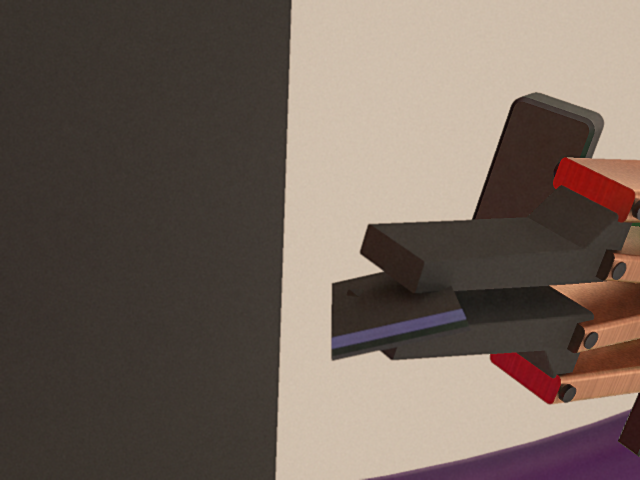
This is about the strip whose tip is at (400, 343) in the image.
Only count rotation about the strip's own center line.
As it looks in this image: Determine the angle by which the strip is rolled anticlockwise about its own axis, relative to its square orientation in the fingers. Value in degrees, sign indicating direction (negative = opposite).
29

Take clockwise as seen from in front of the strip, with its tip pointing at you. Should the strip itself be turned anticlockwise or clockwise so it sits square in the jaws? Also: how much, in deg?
29 degrees clockwise
